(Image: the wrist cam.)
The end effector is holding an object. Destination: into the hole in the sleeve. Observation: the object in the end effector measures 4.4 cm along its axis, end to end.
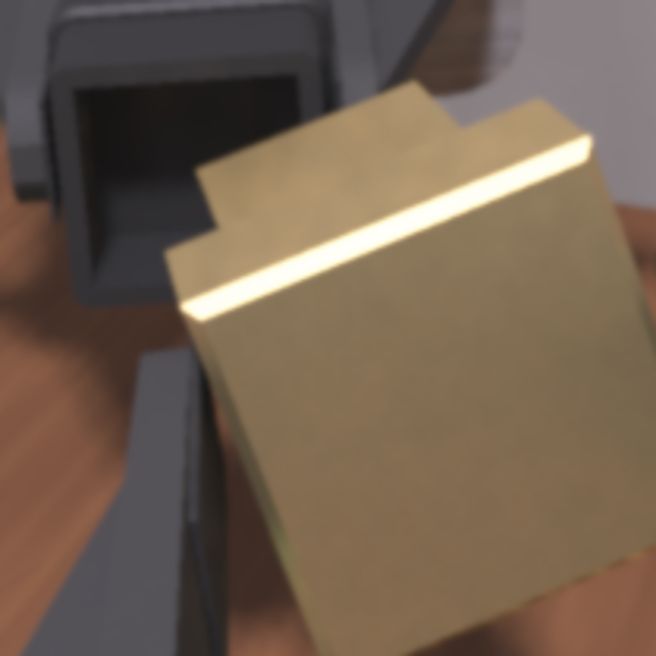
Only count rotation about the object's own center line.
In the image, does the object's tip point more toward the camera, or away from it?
away

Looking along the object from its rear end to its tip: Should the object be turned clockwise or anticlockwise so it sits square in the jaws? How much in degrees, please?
clockwise, 12.5°

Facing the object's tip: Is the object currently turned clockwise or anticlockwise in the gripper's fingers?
clockwise

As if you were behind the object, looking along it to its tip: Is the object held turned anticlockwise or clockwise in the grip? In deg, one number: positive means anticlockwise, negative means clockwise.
+12.5
